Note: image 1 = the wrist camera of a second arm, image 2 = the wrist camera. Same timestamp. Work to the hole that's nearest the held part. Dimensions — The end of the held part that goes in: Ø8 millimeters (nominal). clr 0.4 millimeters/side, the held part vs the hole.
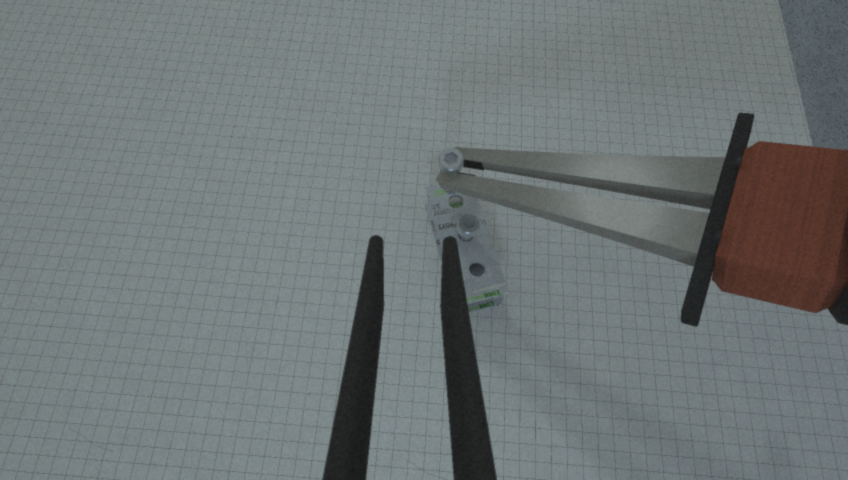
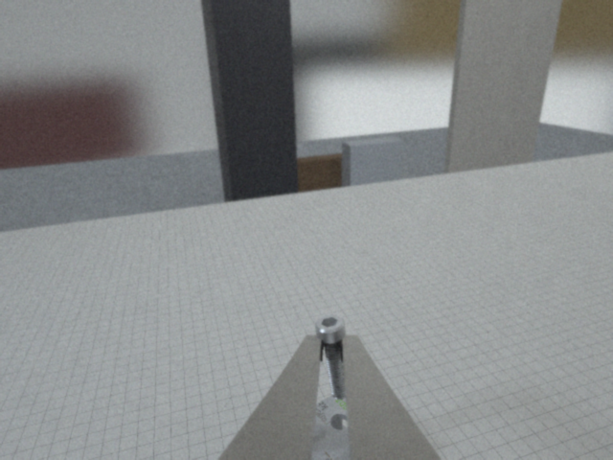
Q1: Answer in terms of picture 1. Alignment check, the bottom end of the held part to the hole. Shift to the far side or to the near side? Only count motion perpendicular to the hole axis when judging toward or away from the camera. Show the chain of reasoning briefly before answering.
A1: Picture 1: lower end at (450, 188), hole at (455, 201)
Picture 2: lower end at (340, 393), hole at (339, 421)
Let g be the gap along the axis, d the offset away from picture 1's camera, and s the offset to the right in picture 1
s ≈ -4.0 mm
In picture 1 it looks 6.8 mm out along the axis: 0.45 g + 0.89 d + 0.01 s = 6.8
In picture 2 it looks 11.4 mm out along the axis: 0.67 g + 0.22 d - 0.71 s = 11.4
Solving: g = 12.3 mm, d = 1.5 mm
=> near side

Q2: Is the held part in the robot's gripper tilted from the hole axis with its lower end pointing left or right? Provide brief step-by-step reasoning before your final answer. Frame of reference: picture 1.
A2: Lower end at (450, 188)
30 mm back along its center line: (450, 165)
If it were straight, that would be at (454, 160)
The difference has a component of 2.7 px left
At about 2.0 px/mm, that's 2.7 / 2.0 = 1.4 mm
Its top leans asin(1.4 / 30) = 3° that way, so its lower end points right
=> right

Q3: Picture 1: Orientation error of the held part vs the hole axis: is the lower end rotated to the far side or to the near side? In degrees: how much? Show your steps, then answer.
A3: If it were straight, the held part would be seen about 28° from end-on
It's seen about 22° from end-on
Its top leans 28 - 22 = 6° to the near side, so its lower end points to the far side
=> far side, 6°
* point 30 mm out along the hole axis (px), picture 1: (460, 175)
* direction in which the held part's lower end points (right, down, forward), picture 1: [0.05, 0.28, 0.96]
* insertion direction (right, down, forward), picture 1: [-0.01, 0.38, 0.93]
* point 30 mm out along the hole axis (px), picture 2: (339, 369)
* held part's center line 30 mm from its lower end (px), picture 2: (331, 338)
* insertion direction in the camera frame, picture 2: [0.03, 0.92, 0.40]
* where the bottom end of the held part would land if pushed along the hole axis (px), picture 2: (340, 414)
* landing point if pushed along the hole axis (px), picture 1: (449, 198)
